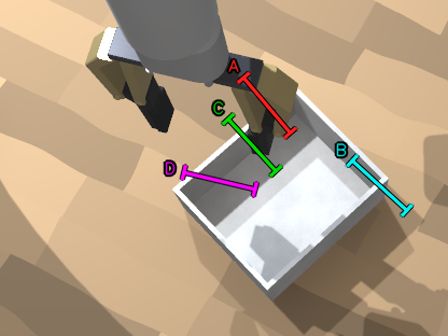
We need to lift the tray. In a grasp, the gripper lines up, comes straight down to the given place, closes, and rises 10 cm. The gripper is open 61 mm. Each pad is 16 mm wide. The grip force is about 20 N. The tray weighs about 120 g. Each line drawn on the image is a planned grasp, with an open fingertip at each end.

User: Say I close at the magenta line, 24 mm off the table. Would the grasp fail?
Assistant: No
